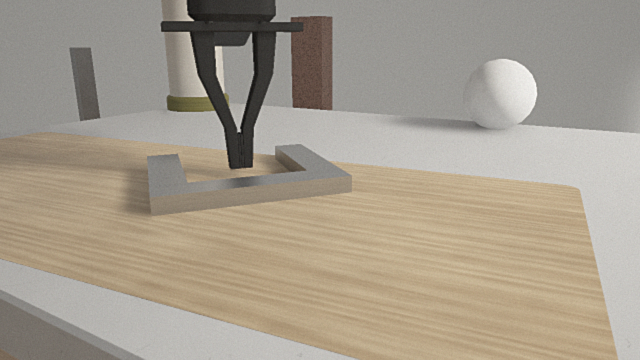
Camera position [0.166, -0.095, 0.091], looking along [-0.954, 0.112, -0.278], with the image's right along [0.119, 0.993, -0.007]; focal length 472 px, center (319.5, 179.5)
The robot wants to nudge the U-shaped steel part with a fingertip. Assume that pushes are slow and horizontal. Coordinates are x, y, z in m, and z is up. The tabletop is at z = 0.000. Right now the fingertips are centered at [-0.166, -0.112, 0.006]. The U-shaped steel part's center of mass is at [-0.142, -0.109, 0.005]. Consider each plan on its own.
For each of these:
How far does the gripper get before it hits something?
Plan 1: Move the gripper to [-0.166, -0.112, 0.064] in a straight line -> All the way
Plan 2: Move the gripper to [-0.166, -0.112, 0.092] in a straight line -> All the way
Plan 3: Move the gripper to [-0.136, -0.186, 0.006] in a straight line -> About 0.034 m
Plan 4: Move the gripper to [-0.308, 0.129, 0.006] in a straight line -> About 0.030 m
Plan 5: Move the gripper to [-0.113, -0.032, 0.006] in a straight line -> About 0.041 m
